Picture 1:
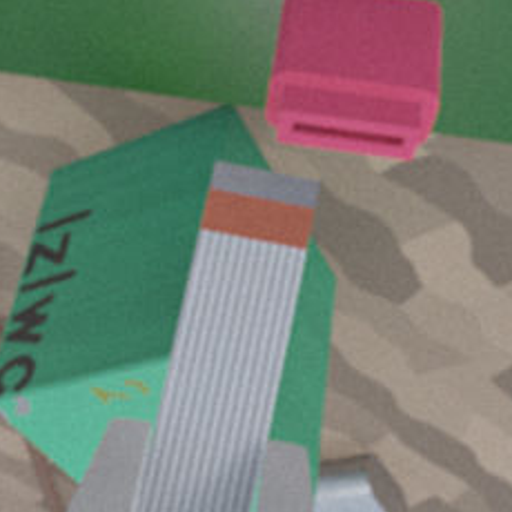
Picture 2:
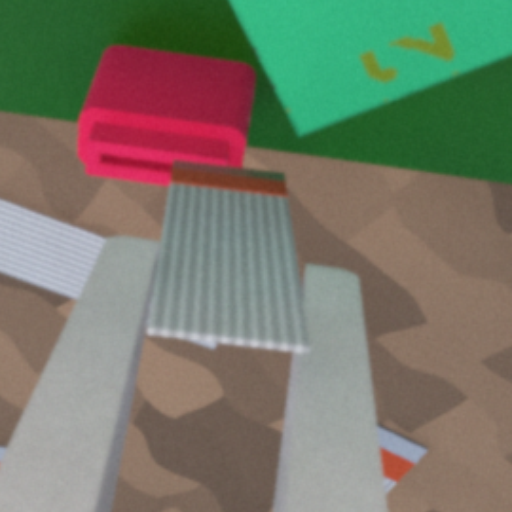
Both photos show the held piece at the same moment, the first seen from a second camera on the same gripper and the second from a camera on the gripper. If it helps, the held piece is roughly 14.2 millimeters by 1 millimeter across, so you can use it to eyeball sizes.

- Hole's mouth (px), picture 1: (347,135)
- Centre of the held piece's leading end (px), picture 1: (267,173)
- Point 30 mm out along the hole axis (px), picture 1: (330,312)
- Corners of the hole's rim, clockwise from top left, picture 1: (293,123), (404,139), (401,147), (292,132)
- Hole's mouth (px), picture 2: (155,167)
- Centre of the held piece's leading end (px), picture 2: (228,169)
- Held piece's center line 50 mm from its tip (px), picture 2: (228,317)
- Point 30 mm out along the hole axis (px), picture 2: (119,305)
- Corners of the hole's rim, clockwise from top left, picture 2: (100,154), (211,170), (209,179), (100,164)
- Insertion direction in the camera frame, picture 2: [0.12, -0.64, 0.76]
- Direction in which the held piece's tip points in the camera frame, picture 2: [0.02, -0.40, 0.92]
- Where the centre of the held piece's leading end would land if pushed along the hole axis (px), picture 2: (231,151)
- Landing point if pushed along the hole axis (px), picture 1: (271,149)
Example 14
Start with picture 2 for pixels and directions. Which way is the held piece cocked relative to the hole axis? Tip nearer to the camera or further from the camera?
Further
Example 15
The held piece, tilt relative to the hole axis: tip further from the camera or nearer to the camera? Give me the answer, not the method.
Further
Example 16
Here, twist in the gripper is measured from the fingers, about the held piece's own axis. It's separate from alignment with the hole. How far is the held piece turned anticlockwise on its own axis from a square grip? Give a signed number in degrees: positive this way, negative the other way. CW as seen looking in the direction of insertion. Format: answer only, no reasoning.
1
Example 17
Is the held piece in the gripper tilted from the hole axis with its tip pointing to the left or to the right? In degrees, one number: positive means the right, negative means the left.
-2
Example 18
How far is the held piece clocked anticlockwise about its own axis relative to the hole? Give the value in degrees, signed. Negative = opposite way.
0
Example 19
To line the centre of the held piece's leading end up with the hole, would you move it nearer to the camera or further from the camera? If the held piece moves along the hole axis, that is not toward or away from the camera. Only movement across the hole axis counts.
Further
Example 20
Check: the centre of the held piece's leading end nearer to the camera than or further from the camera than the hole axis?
Nearer
